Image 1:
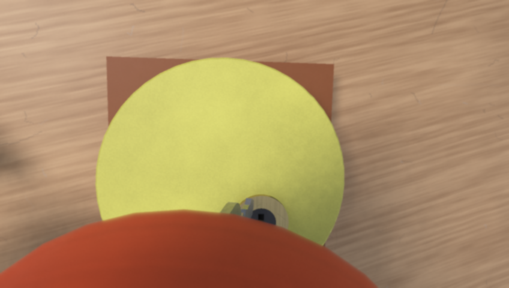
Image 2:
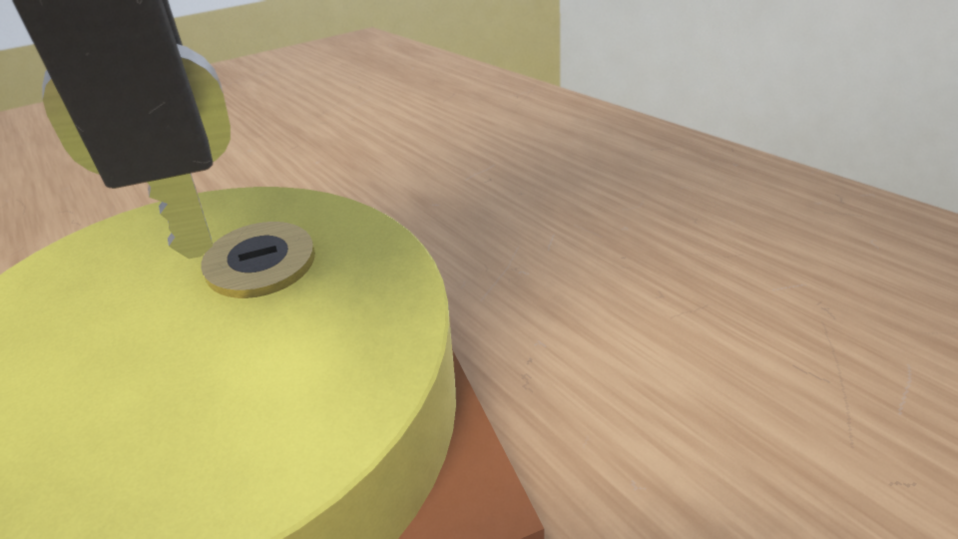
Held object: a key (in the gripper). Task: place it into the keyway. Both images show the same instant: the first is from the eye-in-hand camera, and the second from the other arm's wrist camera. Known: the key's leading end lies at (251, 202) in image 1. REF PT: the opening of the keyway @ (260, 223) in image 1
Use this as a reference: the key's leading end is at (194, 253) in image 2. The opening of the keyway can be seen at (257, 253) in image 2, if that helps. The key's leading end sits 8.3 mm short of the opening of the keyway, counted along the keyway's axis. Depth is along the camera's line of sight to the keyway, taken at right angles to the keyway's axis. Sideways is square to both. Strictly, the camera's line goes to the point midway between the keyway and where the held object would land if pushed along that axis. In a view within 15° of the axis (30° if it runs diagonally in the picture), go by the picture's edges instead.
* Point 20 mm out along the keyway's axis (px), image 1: (267, 239)
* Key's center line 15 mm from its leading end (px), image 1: (243, 216)
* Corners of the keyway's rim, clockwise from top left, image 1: (258, 213), (264, 213), (263, 232), (257, 232)
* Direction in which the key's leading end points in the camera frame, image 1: [0.19, -0.20, 0.96]
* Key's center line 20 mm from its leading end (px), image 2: (172, 193)
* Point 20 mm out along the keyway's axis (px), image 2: (234, 183)
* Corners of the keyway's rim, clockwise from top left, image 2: (237, 255), (275, 245), (277, 251), (239, 261)
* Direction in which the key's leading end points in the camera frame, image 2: [-0.16, 0.57, 0.80]
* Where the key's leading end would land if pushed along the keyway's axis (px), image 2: (206, 281)
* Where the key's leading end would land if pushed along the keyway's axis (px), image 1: (249, 197)
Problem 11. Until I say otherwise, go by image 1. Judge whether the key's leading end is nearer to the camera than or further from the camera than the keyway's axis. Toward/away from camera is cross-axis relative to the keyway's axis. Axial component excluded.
Nearer
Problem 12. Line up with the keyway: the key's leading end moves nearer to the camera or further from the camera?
Further
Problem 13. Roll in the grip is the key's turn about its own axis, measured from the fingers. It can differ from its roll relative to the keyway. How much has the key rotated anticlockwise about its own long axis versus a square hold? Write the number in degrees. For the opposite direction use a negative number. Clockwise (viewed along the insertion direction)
0
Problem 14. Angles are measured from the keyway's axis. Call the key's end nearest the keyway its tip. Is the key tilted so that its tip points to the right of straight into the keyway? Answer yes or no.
yes
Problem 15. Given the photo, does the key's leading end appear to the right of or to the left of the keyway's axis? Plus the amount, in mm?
Left, 0.8 mm
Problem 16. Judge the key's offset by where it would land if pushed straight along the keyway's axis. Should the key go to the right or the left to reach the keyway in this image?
The right
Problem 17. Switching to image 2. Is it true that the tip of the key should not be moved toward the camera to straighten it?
No
